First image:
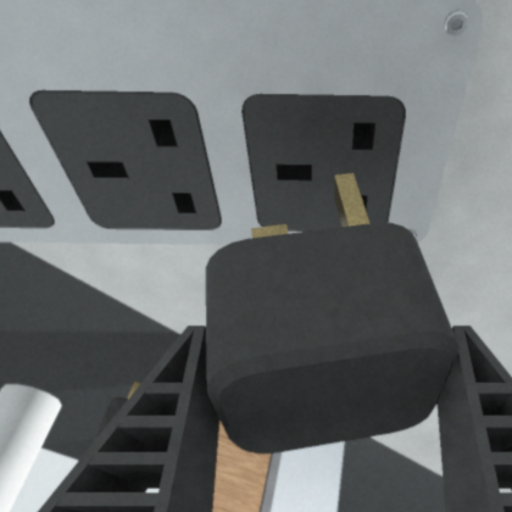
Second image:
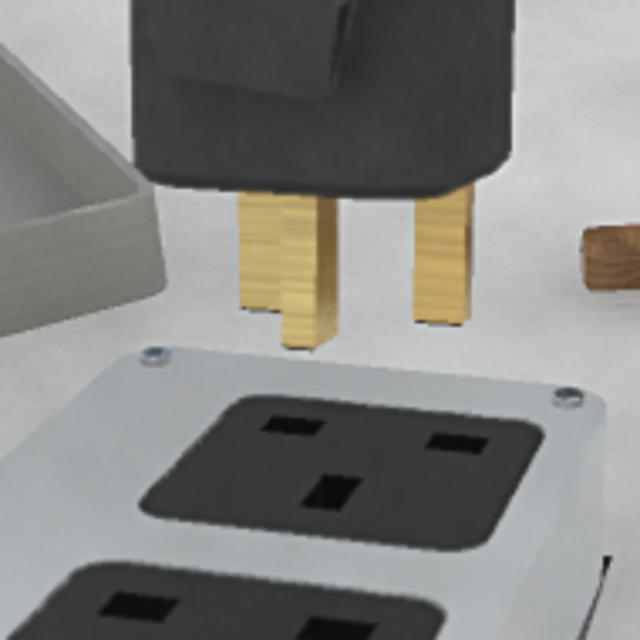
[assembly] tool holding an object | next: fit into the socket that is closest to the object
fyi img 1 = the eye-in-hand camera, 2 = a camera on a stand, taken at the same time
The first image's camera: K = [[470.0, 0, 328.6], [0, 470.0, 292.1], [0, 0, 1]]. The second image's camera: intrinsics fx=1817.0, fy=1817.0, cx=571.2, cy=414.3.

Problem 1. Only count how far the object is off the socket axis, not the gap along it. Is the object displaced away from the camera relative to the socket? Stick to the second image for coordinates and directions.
No
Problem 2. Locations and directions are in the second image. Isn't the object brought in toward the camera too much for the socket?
Yes
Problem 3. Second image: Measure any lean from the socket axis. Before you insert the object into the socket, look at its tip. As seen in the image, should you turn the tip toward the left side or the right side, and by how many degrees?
The right side, 2.5 degrees
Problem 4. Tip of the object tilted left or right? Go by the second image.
Left
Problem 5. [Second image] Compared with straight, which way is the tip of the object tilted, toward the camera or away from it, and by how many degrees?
Toward the camera, 9.6°
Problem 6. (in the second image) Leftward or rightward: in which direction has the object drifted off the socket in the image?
Leftward
